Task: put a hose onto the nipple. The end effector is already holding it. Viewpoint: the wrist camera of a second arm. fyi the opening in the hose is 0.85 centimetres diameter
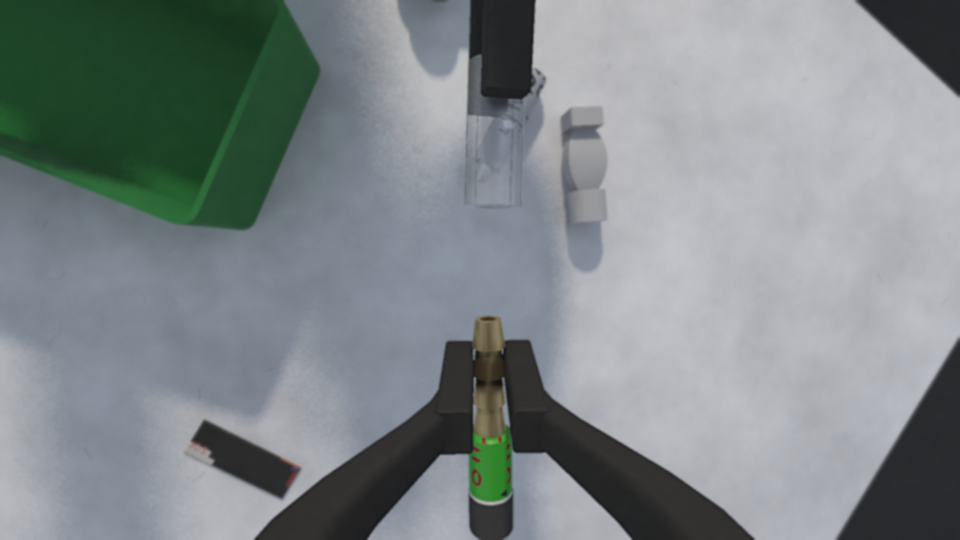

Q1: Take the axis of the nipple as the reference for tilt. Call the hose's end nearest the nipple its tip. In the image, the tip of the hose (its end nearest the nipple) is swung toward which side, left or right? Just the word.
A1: left
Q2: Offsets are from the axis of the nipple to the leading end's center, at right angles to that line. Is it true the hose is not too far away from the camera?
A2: No
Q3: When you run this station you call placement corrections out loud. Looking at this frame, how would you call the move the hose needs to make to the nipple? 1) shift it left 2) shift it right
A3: 1
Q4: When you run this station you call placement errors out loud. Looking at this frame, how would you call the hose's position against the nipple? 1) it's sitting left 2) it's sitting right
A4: 2
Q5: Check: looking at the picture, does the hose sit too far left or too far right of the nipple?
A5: Too far right
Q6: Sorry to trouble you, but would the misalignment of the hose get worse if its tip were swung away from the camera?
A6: No
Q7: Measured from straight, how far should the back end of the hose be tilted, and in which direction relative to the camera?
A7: 4°, toward the camera
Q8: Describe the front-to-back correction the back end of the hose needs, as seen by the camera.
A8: Leaning toward the camera
